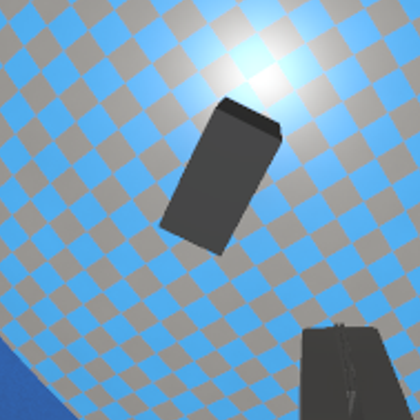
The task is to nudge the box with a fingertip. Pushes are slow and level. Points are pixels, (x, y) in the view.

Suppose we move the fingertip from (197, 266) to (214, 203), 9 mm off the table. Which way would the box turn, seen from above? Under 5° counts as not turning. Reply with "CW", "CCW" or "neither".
neither
